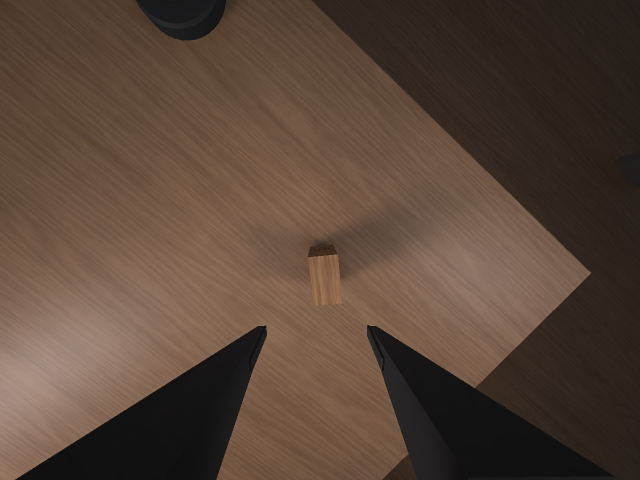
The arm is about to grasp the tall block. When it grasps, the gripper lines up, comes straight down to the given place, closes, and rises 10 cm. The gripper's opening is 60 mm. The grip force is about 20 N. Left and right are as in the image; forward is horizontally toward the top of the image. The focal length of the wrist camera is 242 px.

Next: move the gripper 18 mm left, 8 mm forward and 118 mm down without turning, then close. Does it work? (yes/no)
no

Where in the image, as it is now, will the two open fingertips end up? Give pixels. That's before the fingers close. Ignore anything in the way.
[272, 270] and [328, 270]

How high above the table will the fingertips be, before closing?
35 mm

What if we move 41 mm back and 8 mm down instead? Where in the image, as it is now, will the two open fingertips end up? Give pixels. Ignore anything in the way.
[271, 384] and [362, 383]

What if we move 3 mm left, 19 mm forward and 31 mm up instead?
[245, 324] and [375, 324]

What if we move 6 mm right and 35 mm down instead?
[284, 307] and [365, 307]

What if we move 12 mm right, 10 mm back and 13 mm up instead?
[285, 359] and [393, 358]
